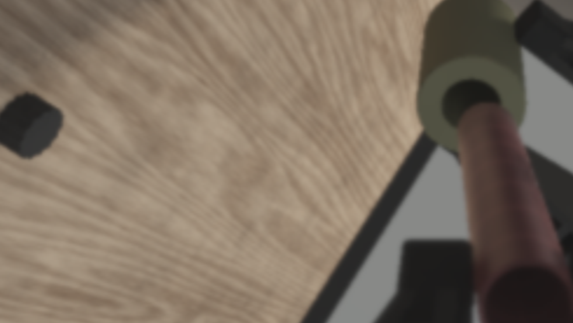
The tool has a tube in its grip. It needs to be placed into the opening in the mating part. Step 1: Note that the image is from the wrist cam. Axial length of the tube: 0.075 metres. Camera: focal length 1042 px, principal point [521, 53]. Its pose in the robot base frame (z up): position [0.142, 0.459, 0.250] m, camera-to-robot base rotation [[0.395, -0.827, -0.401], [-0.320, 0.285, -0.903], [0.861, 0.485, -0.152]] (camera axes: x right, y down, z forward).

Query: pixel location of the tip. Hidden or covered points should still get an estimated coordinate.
[487, 132]

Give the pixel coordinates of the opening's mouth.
[471, 106]

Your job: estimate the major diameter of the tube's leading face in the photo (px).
60 px

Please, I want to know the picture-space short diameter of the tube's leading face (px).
58 px

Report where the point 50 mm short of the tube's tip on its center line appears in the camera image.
[509, 228]

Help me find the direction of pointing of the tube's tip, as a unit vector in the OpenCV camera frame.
[-0.09, -0.17, 0.98]

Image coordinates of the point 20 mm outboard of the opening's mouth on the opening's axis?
[470, 160]

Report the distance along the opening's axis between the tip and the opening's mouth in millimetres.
16.3 mm

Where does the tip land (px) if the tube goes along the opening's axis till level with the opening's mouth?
[486, 89]

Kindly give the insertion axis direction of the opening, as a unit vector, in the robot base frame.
[-0.03, -0.93, -0.38]

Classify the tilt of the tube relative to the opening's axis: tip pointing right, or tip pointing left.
left

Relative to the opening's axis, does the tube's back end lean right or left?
right

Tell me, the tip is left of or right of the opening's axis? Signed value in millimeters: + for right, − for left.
2.9

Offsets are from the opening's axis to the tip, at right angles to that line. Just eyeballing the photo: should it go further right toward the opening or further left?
It should go further left.

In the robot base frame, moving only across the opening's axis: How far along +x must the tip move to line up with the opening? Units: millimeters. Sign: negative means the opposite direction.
-4.3

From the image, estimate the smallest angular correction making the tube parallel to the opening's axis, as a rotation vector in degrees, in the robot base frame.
[3, -6, 14]

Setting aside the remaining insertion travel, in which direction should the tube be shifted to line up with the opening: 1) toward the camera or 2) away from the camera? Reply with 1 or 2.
2

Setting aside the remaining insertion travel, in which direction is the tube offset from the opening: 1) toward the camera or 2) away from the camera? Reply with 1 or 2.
1

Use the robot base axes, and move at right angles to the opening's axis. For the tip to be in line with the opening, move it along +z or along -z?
-z

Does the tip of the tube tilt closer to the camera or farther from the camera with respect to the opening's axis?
farther

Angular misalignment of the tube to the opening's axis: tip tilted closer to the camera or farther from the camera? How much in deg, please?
farther, 15 degrees
